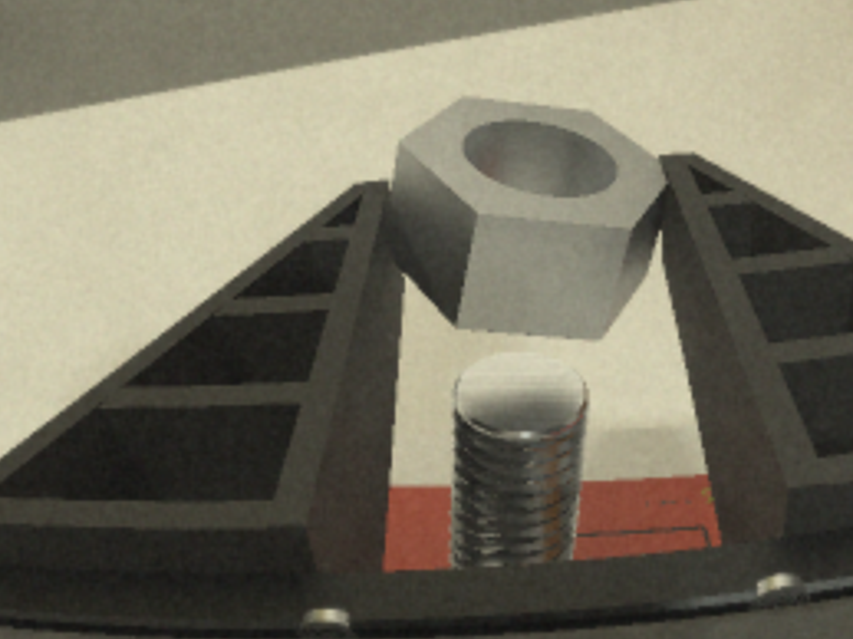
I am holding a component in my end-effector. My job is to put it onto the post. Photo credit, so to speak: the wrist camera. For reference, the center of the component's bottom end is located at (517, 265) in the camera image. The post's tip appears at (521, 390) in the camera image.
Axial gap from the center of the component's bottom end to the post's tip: 17.9 mm
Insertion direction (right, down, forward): [0.02, 0.92, 0.40]
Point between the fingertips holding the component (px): (529, 221)
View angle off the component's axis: 57.6°

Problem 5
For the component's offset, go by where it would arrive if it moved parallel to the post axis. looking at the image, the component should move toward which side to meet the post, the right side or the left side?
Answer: the right side

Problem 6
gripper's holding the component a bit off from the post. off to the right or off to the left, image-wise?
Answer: to the left

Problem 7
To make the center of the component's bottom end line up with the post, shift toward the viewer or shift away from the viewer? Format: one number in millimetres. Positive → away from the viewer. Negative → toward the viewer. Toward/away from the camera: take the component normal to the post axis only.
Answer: -4.9

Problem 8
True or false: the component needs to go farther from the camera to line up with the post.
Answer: False
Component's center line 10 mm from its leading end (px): (530, 203)
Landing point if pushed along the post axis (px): (513, 368)
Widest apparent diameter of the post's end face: 128 px
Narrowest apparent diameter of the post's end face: 80 px
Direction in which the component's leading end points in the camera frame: [-0.13, 0.90, 0.41]

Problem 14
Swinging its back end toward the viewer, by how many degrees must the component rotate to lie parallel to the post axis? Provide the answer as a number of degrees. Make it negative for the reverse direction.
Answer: -0.1
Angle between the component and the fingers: 89.1°
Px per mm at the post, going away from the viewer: 4.4
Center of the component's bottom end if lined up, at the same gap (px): (525, 285)
